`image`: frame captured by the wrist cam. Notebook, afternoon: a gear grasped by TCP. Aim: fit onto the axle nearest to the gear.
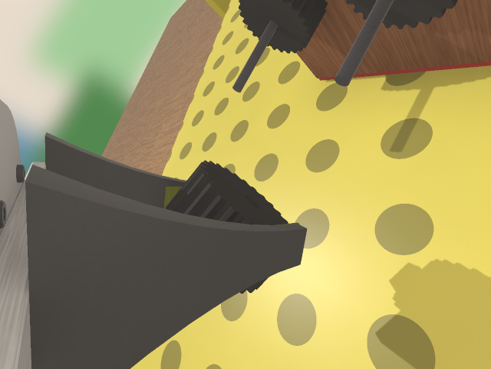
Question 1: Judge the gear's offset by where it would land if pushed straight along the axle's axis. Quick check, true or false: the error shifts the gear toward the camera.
False

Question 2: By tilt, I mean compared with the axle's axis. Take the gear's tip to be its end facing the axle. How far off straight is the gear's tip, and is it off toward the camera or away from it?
15°, toward the camera

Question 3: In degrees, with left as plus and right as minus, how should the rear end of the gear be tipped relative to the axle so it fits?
-13°

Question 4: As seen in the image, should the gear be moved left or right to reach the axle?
Right

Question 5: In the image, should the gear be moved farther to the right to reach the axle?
Yes
